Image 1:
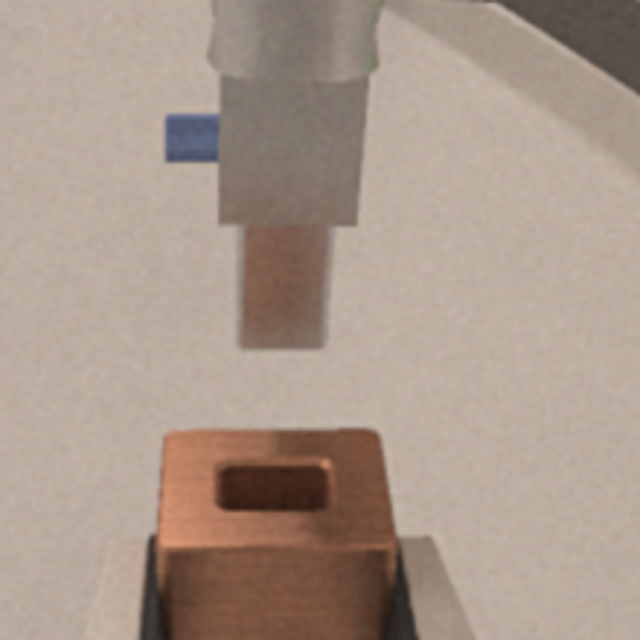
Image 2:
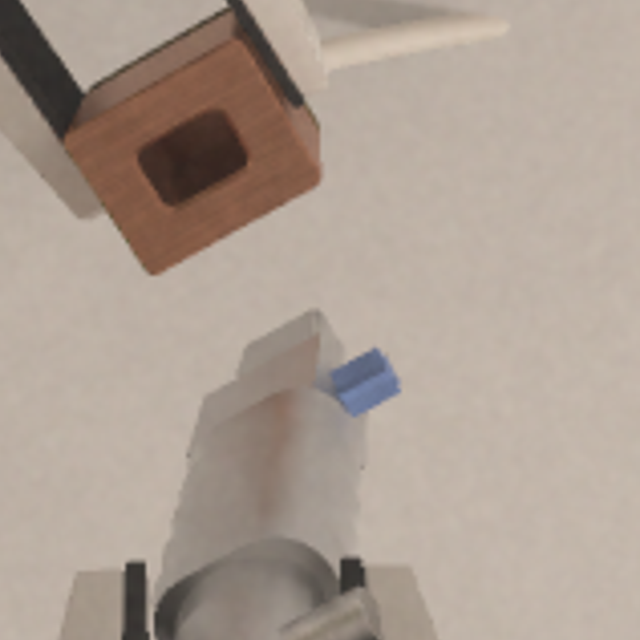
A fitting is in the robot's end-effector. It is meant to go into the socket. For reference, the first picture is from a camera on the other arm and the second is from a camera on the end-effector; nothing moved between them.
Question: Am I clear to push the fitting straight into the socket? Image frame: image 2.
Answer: Not yet. Swing the fitting's tail end 3° right and 4° away from the camera, pivoting on its tip. Shift the fitting 13.0 mm left and 20.9 mm toward the camera. Then guide it straight in.
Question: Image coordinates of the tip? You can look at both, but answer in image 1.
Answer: x=280, y=332
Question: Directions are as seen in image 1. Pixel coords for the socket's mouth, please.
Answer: x=274, y=483
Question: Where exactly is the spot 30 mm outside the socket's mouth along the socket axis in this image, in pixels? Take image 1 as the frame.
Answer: x=279, y=206
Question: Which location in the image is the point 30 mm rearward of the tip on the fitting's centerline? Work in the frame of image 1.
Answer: x=291, y=92
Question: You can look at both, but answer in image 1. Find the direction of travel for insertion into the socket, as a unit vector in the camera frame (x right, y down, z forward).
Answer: [-0.07, 0.74, 0.67]
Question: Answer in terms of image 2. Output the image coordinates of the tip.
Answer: x=294, y=351
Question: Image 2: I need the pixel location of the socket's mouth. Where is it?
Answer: x=192, y=160
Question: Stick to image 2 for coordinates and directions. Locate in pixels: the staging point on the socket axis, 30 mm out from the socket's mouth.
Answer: x=175, y=246
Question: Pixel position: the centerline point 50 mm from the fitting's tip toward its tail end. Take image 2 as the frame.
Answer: x=264, y=528
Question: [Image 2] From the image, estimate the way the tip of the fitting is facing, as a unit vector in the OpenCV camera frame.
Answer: [-0.02, -0.48, 0.88]
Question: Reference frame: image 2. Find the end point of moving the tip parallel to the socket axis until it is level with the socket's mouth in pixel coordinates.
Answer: x=294, y=343
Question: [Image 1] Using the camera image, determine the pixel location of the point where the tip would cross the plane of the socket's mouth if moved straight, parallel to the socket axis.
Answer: x=280, y=350
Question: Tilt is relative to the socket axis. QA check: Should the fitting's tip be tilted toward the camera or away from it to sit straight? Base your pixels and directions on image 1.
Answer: The tip should be tilted 5° toward the camera.
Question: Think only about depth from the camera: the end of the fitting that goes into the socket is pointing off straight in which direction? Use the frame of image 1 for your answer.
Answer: Away from the camera
